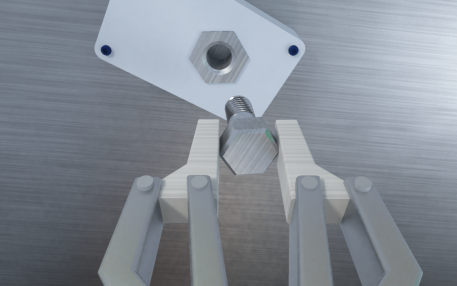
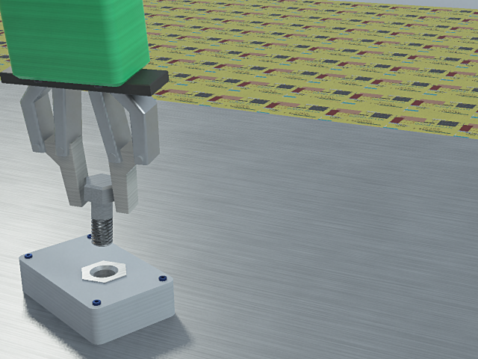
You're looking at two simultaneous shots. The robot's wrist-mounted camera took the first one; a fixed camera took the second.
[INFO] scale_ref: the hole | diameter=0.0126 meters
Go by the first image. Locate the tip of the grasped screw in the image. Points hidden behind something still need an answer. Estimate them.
[238, 107]

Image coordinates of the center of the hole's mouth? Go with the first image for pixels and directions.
[219, 58]

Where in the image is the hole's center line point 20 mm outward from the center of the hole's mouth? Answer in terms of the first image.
[218, 72]

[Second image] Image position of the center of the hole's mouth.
[104, 271]

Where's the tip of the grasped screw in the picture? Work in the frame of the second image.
[102, 242]

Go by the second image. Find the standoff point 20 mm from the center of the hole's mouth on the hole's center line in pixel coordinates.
[101, 239]

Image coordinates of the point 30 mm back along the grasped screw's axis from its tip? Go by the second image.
[101, 191]

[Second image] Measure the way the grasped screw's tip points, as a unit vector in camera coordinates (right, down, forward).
[-0.06, 0.92, 0.38]

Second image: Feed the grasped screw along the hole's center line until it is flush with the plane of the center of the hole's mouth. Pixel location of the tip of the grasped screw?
[105, 283]

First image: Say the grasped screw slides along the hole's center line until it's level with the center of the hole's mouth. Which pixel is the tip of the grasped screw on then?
[236, 85]

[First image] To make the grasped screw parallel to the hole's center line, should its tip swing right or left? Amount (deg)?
Right, 5°

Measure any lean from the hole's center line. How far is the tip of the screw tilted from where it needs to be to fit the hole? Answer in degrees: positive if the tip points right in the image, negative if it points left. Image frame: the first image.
-5°

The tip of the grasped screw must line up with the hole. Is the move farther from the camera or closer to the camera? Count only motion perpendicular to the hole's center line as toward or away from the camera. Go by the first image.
Closer

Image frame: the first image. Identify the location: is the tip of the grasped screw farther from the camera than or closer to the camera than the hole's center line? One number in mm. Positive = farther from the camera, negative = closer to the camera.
13.8

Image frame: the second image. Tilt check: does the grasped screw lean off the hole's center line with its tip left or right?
Left

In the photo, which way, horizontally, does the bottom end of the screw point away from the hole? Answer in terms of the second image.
Left
